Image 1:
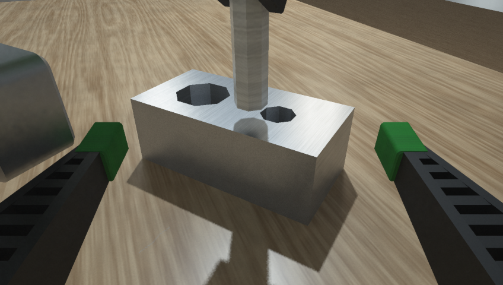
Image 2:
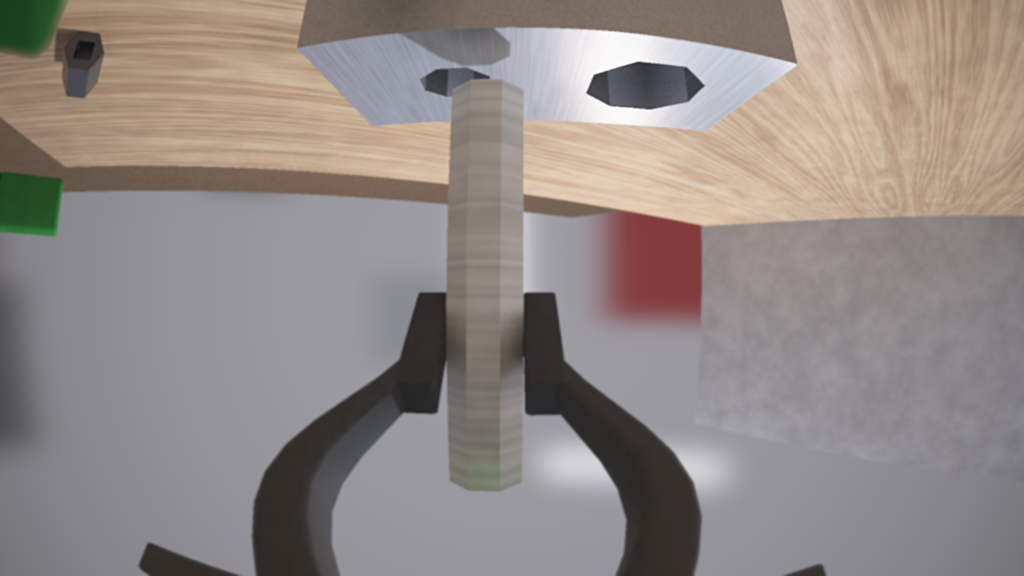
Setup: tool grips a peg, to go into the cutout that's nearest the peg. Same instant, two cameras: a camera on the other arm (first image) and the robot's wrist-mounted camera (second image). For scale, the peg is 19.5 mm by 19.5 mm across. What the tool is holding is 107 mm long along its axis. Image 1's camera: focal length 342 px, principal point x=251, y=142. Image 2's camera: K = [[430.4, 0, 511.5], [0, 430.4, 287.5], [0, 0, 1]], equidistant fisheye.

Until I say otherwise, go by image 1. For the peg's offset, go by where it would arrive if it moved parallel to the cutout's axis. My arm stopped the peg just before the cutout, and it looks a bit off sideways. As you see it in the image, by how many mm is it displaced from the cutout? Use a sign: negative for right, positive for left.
+17.5 mm

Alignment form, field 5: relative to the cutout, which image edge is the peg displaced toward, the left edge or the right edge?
Left edge

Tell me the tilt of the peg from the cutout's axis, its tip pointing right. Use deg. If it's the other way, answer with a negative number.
1

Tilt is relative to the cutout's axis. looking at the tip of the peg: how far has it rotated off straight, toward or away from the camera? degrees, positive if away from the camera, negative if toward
+3°

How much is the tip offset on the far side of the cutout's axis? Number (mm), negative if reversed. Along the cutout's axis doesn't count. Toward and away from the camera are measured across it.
-8.4

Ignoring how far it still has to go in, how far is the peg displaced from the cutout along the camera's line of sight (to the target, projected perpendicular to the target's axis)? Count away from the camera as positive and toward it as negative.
-8.4 mm
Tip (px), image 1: x=251, y=103
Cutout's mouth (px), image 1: x=278, y=114
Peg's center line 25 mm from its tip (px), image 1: x=250, y=65
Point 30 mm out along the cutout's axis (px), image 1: x=280, y=70
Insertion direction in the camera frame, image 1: [0.00, 0.85, 0.53]
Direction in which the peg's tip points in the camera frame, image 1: [0.02, 0.82, 0.57]
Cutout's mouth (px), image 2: x=456, y=83
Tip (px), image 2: x=488, y=95
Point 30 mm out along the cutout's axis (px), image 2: x=453, y=170
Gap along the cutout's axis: 11.6 mm
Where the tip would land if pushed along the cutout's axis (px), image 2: x=489, y=60
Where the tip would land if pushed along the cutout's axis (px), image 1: x=251, y=119
